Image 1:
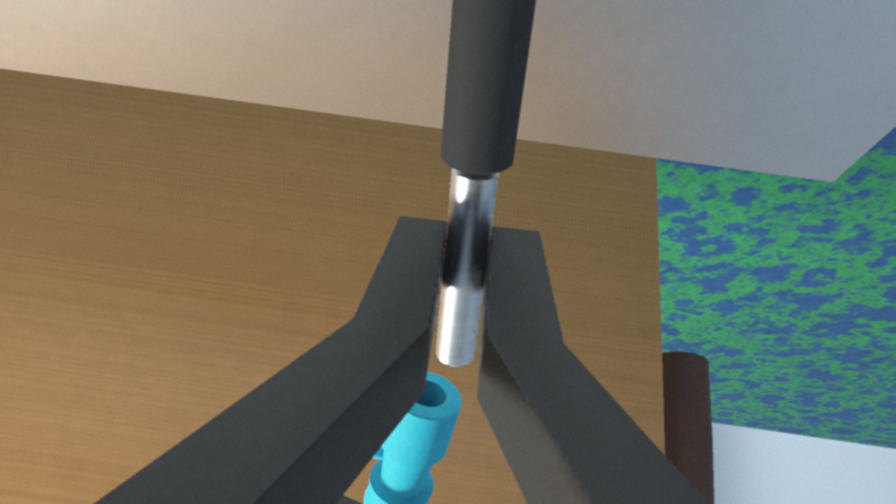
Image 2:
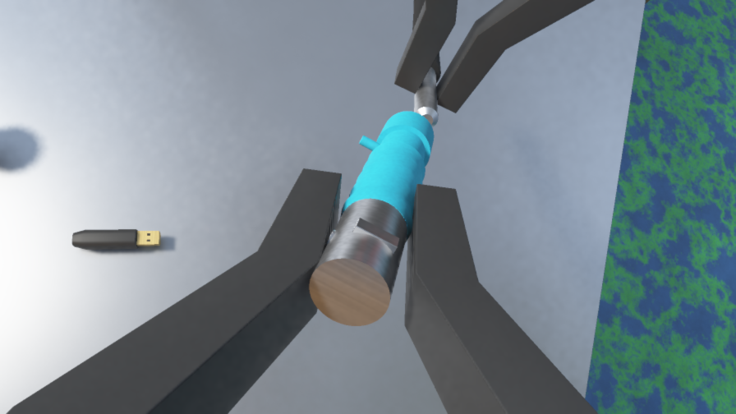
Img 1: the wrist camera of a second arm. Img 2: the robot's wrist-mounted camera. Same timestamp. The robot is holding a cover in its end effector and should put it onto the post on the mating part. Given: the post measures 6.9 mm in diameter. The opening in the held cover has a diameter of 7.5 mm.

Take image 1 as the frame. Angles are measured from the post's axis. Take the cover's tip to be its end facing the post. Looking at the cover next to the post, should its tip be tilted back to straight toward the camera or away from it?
Its tip should be tilted back toward the camera.
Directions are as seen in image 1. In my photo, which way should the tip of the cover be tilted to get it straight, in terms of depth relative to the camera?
Toward the camera
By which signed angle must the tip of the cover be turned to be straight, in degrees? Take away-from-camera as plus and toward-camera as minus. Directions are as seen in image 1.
-4°
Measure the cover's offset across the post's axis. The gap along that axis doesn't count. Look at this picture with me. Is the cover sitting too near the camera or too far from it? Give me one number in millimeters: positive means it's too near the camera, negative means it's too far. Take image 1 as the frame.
-1.9 mm
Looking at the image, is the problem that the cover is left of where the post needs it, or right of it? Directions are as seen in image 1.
It's left of it.
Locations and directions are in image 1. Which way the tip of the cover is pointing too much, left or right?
It points too much to the right.
